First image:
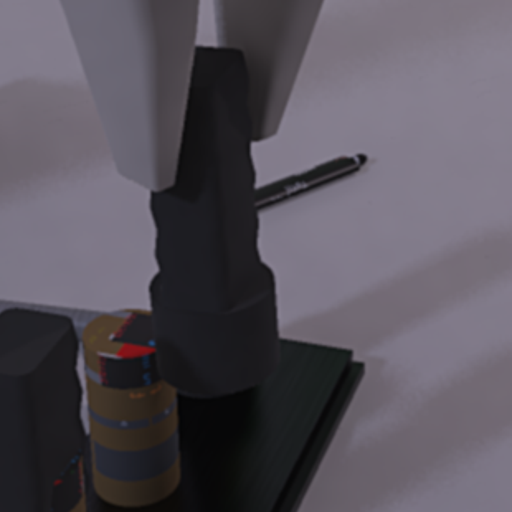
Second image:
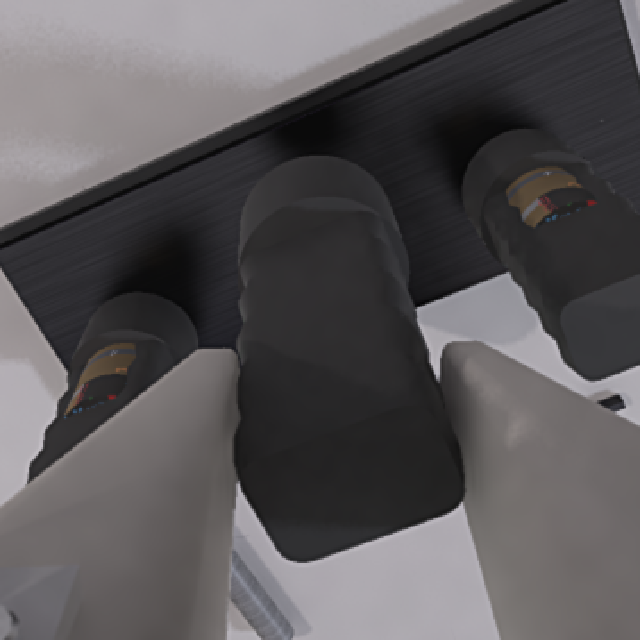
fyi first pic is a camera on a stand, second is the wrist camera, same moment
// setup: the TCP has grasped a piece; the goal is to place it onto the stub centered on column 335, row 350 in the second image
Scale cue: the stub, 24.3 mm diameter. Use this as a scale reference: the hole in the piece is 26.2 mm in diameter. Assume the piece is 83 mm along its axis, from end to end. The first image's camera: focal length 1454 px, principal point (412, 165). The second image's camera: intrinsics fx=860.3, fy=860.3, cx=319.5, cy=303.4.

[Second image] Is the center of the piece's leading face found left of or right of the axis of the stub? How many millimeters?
left, 0.9 mm
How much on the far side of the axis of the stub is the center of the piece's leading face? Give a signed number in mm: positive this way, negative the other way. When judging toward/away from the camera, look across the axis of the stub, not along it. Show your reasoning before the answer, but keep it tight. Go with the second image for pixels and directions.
The second image: leading end at (317, 228), stub at (335, 350)
The first image: leading end at (219, 360), stub at (127, 332)
Let g be the gap along the axis, d the offset away from the second image's camera, and s the offset to the right in the second image
s ≈ -0.9 mm
In the second image it looks -25.9 mm out along the axis: 0.47 g + 0.88 d = -25.9
In the first image it looks -9.3 mm out along the axis: 0.84 g + 0.37 d - 0.4 s = -9.3
Solving: g = 1.9 mm, d = -30.5 mm
Answer: -30.5
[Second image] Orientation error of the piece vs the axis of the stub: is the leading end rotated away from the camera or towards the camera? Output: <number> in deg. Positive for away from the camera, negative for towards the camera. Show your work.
If it were straight, the piece would be seen about 20° from end-on
It's seen about 23° from end-on
Its tail end leans 23 - 20 = 3° away from the camera, so its leading end points towards the camera
Answer: -3
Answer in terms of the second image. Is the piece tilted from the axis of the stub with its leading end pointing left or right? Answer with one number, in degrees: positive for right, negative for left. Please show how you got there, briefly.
Leading end at (317, 228)
50 mm back along its center line: (334, 351)
If it were straight, that would be at (329, 337)
The difference has a component of 3.5 px right
At about 6.36 px/mm, that's 3.5 / 6.36 = 0.6 mm
Its tail end leans asin(0.6 / 50) = 1° that way, so its leading end points left
Answer: -1
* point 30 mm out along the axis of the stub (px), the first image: (121, 235)
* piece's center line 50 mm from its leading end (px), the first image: (203, 189)
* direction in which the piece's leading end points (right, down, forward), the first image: [0.02, 0.90, 0.43]
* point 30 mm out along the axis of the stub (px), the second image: (344, 423)
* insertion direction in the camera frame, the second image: [-0.04, -0.42, 0.91]
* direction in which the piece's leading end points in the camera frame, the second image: [-0.06, -0.47, 0.88]
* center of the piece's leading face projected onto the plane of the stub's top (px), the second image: (316, 225)
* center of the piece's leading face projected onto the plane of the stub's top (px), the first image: (219, 366)
